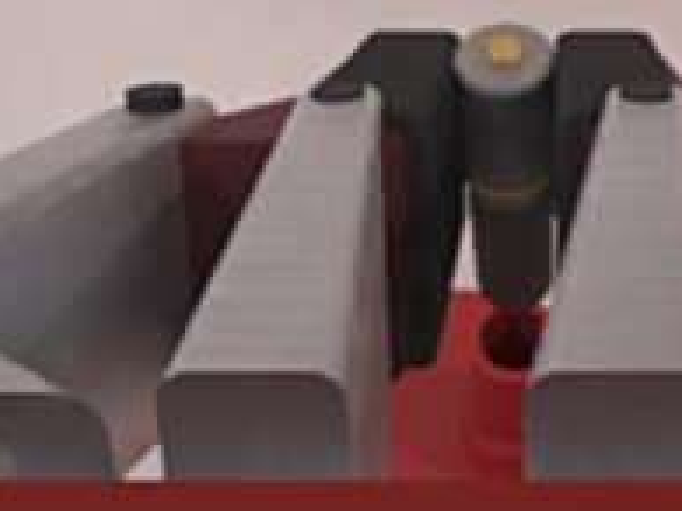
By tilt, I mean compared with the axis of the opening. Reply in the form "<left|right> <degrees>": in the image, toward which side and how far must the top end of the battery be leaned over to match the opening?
right 2.1
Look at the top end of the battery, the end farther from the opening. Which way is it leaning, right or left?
Left
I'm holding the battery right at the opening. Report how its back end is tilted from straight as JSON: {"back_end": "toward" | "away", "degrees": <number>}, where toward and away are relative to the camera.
{"back_end": "toward", "degrees": 3.6}
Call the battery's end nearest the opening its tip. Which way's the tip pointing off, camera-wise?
Away from the camera.
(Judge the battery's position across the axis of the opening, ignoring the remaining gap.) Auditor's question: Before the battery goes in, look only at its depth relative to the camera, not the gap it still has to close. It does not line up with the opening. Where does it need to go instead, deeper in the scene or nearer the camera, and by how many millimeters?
Deeper in the scene, 2.3 mm
